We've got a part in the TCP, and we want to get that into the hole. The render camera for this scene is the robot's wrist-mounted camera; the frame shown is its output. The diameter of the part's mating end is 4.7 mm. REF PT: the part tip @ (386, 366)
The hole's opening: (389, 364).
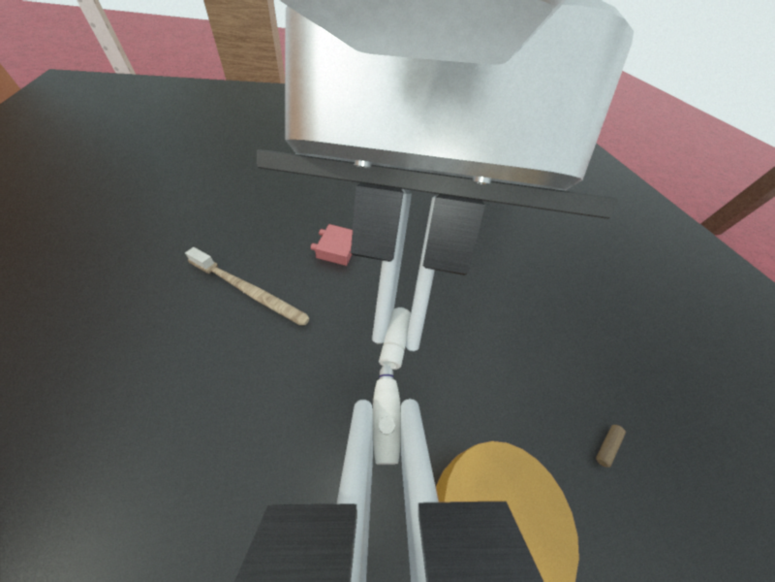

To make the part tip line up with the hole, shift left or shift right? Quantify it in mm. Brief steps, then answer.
Tip at (386, 366), hole at (389, 364)
Gap along the axis ≈ 3.8 mm
Pushed straight in, it lands at (388, 356)
Its miss has a component of 2.9 px left
Scale that way ≈ 2.73 px/mm
Offset = 2.9 / 2.73 = 1.1 mm
So: 1.1 mm right

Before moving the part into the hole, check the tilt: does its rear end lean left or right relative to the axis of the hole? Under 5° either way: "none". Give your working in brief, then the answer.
Tip at (386, 366)
20 mm back along its center line: (386, 429)
If it were straight, that would be at (371, 428)
The difference has a component of 15.4 px right
At about 3.29 px/mm, that's 15.4 / 3.29 = 4.7 mm
Its rear end leans asin(4.7 / 20) = 14° that way, so its tip points left
So: right

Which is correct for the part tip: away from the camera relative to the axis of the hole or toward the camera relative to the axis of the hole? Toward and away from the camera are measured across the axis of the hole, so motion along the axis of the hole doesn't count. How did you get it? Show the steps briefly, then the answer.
Tip at (386, 366), hole at (389, 364)
Gap along the axis ≈ 3.8 mm
Pushed straight in, it lands at (388, 356)
Its miss has a component of 8.1 px toward the camera
Scale that way ≈ 1.03 px/mm
Offset = 8.1 / 1.03 = 7.9 mm
So: toward
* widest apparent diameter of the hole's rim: 14 px
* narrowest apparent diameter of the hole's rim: 5 px
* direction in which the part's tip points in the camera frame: [-0.01, -0.81, 0.58]
